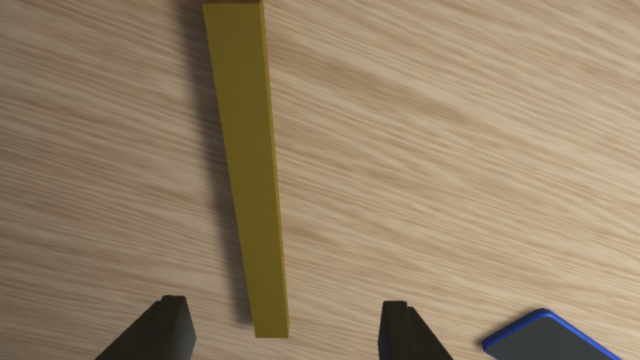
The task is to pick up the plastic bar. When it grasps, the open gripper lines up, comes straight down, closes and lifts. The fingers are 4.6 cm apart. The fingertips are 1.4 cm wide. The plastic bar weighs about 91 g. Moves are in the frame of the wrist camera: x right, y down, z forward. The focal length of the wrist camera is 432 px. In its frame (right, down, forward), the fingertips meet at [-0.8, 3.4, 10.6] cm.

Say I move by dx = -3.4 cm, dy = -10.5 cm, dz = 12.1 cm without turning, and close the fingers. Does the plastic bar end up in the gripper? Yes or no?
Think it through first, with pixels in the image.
Open fingertips: [196, 44] and [283, 45]
Their height above the table: 1.0 cm
Way in: clear.
The fingers overlap it by 0.4 cm from their tips.
Width at the pads: 2.7 cm
Once gripped, the pads press on it head-on.
Weight: about 91 g
Center of mass: [258, 209], 11.4 cm horizontally from the middle of where it's gripped
The pads can hold that.
Answer: Yes
